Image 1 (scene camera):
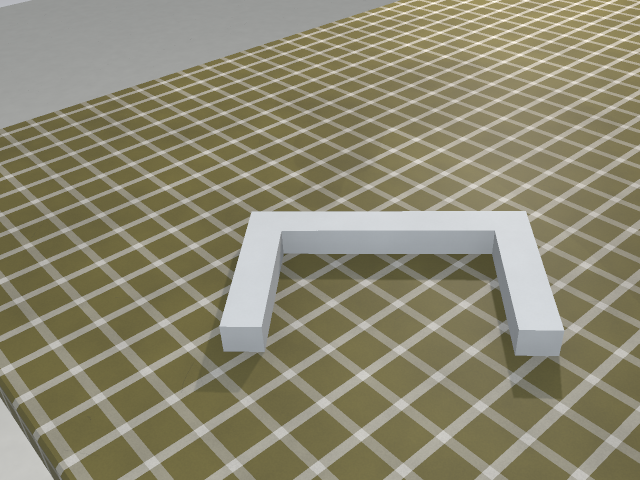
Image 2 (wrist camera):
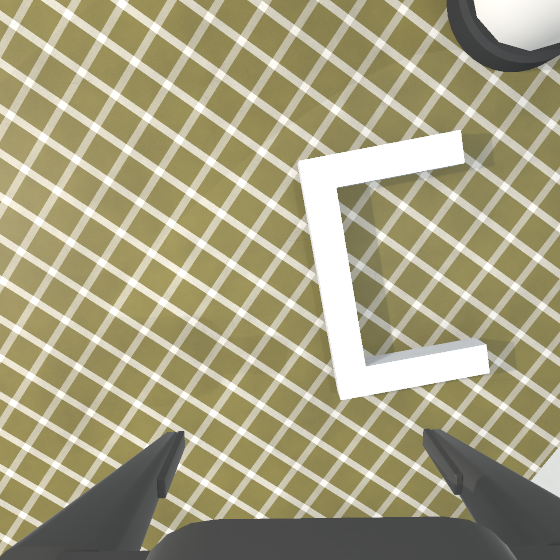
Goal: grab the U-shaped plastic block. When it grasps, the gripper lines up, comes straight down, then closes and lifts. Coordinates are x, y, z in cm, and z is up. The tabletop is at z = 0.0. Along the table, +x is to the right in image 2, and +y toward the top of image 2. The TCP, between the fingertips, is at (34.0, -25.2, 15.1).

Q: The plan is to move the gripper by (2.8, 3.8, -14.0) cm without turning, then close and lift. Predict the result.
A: It's held firmly, and lifts cleanly.

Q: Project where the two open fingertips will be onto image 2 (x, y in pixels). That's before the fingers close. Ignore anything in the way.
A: (268, 277) and (395, 277)

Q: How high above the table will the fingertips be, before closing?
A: 1.2 cm

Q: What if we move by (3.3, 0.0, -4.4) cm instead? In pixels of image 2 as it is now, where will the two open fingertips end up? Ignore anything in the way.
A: (277, 388) and (461, 387)

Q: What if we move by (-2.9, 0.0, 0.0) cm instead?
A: (103, 439) and (342, 437)
